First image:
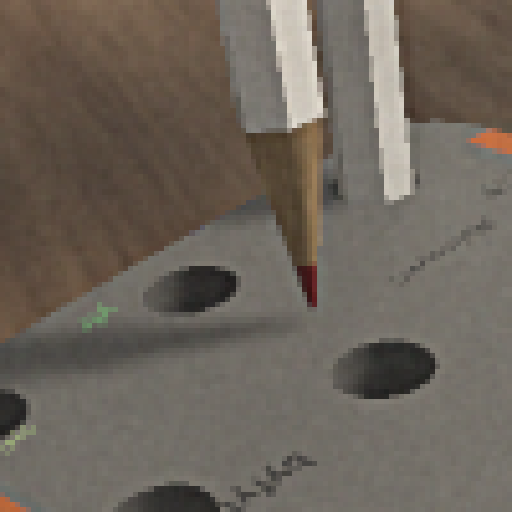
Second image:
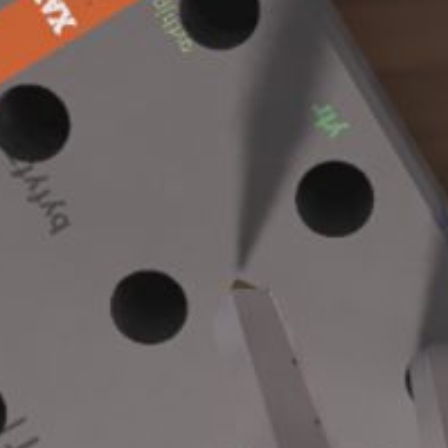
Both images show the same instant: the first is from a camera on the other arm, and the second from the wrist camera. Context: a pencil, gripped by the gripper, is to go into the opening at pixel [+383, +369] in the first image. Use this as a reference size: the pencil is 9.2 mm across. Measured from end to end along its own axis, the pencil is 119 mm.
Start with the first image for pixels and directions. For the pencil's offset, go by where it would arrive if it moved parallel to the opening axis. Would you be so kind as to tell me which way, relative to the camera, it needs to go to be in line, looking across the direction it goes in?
Toward the camera
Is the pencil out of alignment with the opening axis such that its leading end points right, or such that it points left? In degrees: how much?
right, 2°
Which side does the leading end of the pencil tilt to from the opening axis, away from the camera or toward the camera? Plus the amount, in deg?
toward, 7°
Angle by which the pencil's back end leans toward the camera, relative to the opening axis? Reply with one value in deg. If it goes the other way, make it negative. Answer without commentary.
-7
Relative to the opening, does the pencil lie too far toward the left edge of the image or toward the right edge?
It lies too far toward the left edge.
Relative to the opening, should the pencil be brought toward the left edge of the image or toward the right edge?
It should be brought toward the right edge.
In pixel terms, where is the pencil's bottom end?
(313,307)
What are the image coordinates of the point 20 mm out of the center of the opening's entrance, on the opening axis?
(360,189)
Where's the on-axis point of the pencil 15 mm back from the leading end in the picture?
(289,172)
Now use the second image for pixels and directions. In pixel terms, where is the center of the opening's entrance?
(149,307)
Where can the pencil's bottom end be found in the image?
(237,282)
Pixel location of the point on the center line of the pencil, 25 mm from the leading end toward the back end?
(252,328)
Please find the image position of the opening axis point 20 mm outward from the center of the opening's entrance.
(132,347)
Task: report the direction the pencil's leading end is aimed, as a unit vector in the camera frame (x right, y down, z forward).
[-0.14, -0.23, 0.96]
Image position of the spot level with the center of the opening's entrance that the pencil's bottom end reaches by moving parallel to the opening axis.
(238,279)
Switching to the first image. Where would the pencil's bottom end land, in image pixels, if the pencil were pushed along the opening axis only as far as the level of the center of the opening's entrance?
(315,321)
